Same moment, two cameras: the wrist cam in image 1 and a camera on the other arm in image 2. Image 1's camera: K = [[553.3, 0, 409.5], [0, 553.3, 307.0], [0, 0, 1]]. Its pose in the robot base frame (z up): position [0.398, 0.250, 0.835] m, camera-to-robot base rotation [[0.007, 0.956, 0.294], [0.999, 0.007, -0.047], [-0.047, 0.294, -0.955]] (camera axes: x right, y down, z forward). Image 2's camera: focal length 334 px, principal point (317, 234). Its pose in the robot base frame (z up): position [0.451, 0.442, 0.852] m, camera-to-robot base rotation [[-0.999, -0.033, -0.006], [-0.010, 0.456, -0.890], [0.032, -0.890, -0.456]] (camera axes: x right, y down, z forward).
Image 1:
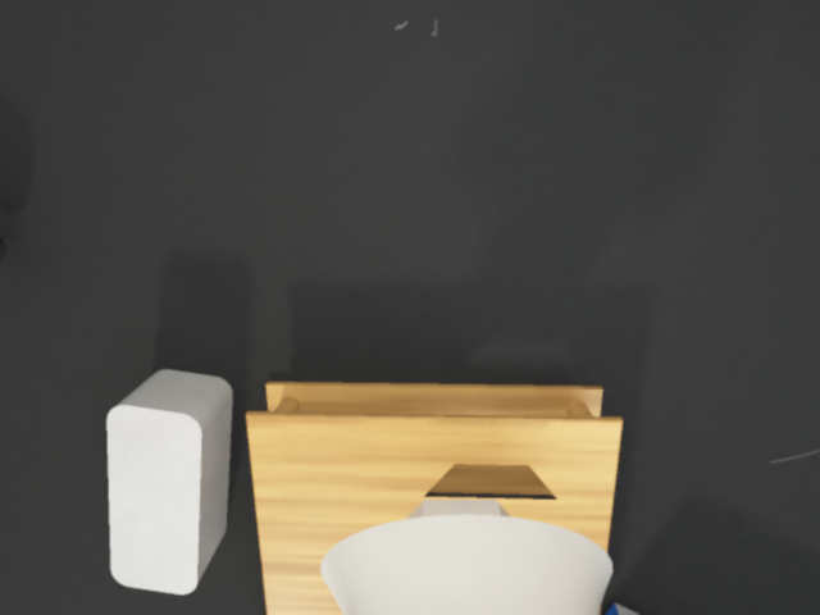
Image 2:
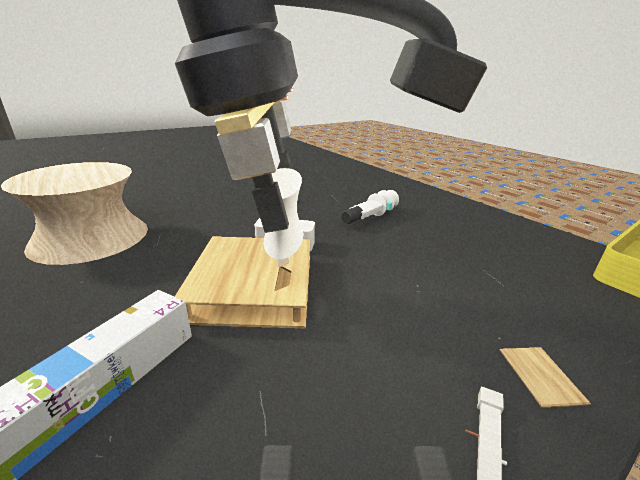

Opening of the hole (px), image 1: (490, 481)
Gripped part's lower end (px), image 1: (459, 511)
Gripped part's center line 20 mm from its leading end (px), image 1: (468, 591)
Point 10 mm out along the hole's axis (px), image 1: (495, 510)
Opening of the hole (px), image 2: (283, 277)
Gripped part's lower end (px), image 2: (285, 257)
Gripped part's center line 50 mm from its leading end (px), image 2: (280, 184)
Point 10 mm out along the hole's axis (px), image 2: (283, 264)
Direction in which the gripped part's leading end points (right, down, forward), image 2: [0.00, 0.87, 0.48]
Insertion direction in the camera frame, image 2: [-0.03, 0.89, 0.46]
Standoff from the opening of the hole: 11.0 mm
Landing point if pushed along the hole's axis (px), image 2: (285, 271)
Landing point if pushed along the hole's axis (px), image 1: (457, 479)
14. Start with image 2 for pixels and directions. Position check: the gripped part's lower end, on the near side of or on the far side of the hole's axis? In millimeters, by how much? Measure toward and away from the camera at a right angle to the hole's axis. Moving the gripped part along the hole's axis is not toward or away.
Far side, 7.3 mm
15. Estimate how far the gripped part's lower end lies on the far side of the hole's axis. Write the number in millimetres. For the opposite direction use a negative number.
+7.3
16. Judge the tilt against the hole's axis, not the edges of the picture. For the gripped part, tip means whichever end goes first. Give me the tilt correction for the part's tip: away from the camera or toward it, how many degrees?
Toward the camera, 2°
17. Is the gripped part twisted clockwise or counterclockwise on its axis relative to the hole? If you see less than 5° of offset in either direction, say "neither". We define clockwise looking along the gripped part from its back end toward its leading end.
neither
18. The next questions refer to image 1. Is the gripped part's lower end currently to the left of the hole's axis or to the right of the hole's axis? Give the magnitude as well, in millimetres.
Left, 7.2 mm
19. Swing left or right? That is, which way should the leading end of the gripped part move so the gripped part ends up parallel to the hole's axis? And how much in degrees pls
Right, 2°
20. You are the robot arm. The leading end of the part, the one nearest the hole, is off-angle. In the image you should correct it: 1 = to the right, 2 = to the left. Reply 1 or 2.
1
